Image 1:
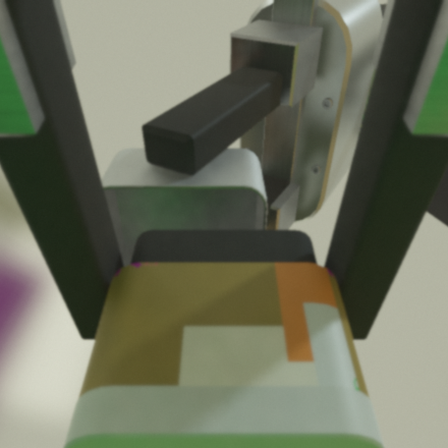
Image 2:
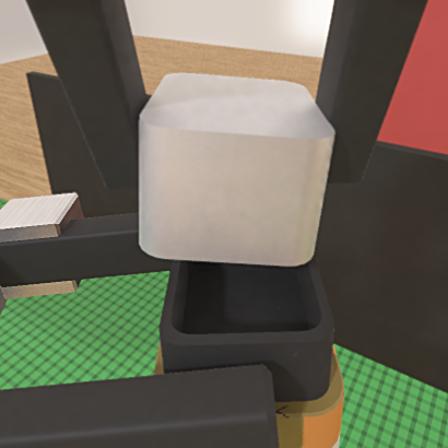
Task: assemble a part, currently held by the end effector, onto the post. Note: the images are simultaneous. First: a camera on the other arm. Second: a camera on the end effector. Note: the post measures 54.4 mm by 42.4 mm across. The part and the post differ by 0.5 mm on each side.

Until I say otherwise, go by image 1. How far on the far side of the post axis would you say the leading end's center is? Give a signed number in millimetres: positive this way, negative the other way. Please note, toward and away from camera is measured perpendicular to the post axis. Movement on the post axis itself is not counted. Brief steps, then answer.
Image 1: leading end at (182, 248), post at (223, 282)
Image 2: leading end at (227, 206), post at (244, 269)
Let g be the gap along the axis, d the offset away from image 1's camera, and s the offset to the right in image 1
s ≈ -14.9 mm
In image 1 it looks 11.9 mm out along the axis: 0.68 g - 0.74 d - 0.06 s = 11.9
In image 2 it looks -4.8 mm across the axis (right is positive): 0.99 d + 0.1 s = -4.8
Solving: g = 12.5 mm, d = -3.3 mm
Answer: -3.3
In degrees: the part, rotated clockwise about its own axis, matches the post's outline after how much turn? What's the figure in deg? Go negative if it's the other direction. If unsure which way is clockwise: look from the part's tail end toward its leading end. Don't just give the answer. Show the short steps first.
Across its leading end, its midline runs from (99, 248) to (264, 247)
Matched to the post, that would run from (99, 248) to (264, 247)
So it's rolled about 0°
Answer: 0
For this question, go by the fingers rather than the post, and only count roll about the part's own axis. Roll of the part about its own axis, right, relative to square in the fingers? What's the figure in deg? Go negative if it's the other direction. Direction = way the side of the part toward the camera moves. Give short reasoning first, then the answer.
Across its leading end, its midline runs from (99, 248) to (264, 247)
Square in the fingers, that would run from (99, 248) to (264, 247)
So it's rolled about 0°
Answer: 0
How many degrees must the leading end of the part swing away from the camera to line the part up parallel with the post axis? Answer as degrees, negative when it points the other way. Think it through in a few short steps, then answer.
Leading end at (182, 248)
30 mm back along its center line: (187, 208)
If it were straight, that would be at (187, 201)
The difference has a component of 6.7 px away from the camera
At about 2.17 px/mm, that's 6.7 / 2.17 = 3.1 mm
Its tail end leans asin(3.1 / 30) = 6° that way, so its leading end points toward the camera
Answer: 6
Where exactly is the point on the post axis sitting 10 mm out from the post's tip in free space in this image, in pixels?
(223, 262)
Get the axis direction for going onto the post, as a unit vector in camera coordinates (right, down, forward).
[0.00, 0.72, -0.70]
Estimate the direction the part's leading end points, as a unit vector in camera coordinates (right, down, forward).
[0.00, 0.64, -0.77]
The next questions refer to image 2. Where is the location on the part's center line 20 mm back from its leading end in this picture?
(232, 145)
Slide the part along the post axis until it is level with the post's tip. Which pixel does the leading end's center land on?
(228, 241)
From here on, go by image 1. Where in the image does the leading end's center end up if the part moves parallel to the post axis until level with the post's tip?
(179, 272)
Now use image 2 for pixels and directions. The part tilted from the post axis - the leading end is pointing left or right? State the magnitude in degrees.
6 deg left
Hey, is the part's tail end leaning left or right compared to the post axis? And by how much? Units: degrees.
6 deg right
